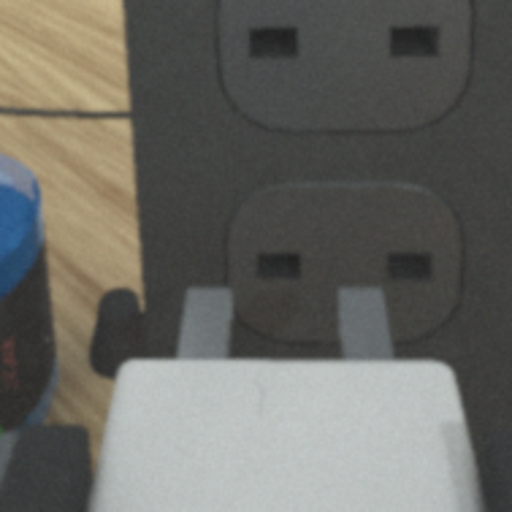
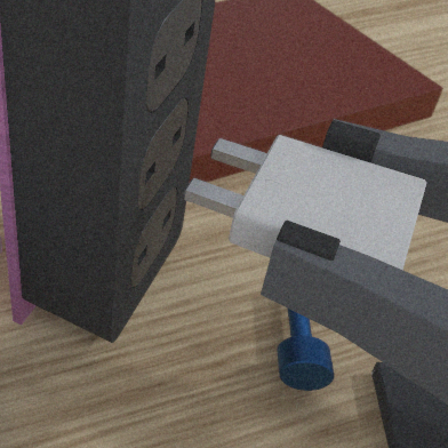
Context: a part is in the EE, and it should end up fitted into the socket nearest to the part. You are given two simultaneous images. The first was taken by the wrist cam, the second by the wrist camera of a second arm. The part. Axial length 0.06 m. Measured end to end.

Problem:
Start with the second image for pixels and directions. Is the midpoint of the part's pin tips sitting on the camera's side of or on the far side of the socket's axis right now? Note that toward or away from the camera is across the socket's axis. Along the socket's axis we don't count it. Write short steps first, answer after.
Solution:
The second image: leading end at [201, 167], socket at [164, 153]
The first image: leading end at [284, 297], socket at [343, 266]
Let g be the gap along the axis, d the offset away from the second image's camera, and s the offset downward in the second image
s ≈ 0.2 mm
In the second image it looks 12.2 mm out along the axis: 0.96 g + 0.26 d = 12.2
In the first image it looks -9.1 mm across the axis (right is positive): 0.69 d - 0.73 s = -9.1
Solving: g = 16.2 mm, d = -13.0 mm
Answer: Camera's side
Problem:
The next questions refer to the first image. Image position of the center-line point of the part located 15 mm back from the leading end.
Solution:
[285, 387]
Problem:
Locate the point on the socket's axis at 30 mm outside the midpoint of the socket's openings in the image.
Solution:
[360, 432]
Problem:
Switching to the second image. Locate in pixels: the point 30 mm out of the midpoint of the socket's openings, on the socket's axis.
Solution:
[250, 183]
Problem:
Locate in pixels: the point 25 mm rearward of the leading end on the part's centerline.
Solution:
[281, 195]
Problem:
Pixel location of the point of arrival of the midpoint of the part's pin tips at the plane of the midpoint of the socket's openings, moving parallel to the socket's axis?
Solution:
[153, 150]
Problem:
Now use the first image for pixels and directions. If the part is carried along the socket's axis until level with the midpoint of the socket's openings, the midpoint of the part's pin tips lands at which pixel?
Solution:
[284, 222]
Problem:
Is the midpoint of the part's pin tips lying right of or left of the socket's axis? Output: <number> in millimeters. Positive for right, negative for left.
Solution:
-9.5
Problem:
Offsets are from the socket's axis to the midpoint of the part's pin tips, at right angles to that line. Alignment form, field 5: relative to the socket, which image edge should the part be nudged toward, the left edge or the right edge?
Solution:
Right edge
